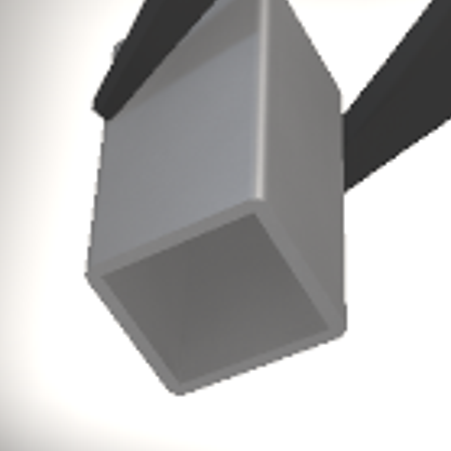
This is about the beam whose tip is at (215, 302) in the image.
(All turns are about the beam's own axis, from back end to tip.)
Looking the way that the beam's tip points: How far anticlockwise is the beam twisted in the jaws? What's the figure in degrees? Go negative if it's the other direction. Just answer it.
15
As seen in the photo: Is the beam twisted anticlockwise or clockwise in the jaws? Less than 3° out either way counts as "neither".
Clockwise
